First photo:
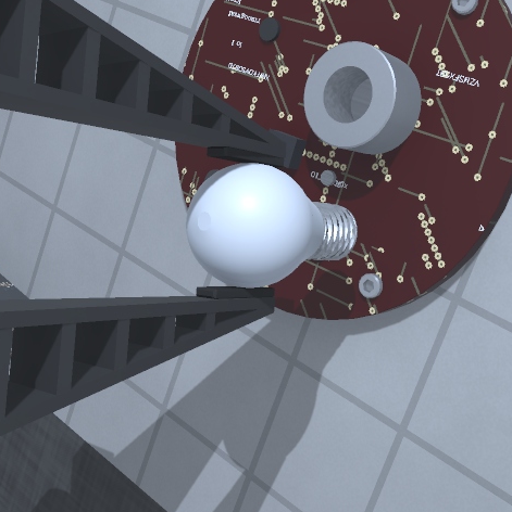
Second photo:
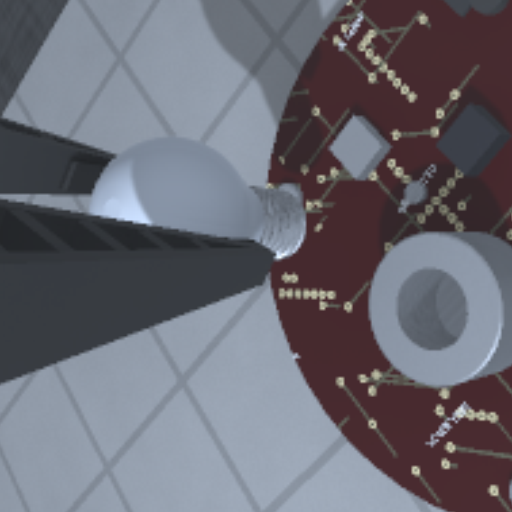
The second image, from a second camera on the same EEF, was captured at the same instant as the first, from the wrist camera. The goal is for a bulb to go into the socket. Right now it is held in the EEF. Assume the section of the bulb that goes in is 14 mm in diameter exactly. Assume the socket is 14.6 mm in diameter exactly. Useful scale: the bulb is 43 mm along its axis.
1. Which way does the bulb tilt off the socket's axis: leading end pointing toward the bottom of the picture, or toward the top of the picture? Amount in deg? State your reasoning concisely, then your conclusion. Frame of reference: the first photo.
Leading end at [335, 232]
30 mm back along its center line: [251, 225]
If it were straight, that would be at [260, 231]
The difference has a component of 4.1 px toward the top of the picture
At about 4.71 px/mm, that's 4.1 / 4.71 = 0.9 mm
Its rear end leans asin(0.9 / 30) = 2° that way, so its leading end points toward the bottom of the picture
So: 2° down

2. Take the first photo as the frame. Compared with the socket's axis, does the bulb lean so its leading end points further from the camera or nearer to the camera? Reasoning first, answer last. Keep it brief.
Leading end at [335, 232]
30 mm back along its center line: [251, 225]
If it were straight, that would be at [260, 231]
The difference has a component of 9.9 px further from the camera
At about 3.81 px/mm, that's 9.9 / 3.81 = 2.6 mm
Its rear end leans asin(2.6 / 30) = 5° that way, so its leading end points nearer to the camera
So: Nearer

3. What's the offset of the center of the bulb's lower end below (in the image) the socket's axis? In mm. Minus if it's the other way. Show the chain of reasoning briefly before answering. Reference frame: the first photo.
Leading end at [335, 232], socket at [347, 94]
Gap along the axis ≈ 4.0 mm
Pushed straight in, it lands at [344, 232]
Its miss has a component of 136.5 px toward the bottom of the picture
Scale that way ≈ 3.96 px/mm
Offset = 136.5 / 3.96 = 34.5 mm
So: 34.5
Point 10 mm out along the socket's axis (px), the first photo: [325, 87]
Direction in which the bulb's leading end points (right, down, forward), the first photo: [0.55, 0.07, 0.83]
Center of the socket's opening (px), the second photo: [431, 309]
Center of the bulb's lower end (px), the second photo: [279, 225]
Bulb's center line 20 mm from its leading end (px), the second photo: [211, 219]
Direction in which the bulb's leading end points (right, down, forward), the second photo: [0.55, 0.07, 0.83]
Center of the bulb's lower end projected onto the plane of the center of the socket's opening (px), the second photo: [292, 225]

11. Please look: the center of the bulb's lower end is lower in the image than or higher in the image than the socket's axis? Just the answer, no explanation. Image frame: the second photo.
Higher

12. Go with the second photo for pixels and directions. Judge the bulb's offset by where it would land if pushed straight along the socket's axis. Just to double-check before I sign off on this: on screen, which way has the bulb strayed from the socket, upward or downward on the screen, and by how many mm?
Upward, 17.3 mm

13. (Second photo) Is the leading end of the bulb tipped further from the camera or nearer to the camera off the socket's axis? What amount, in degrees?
4° further
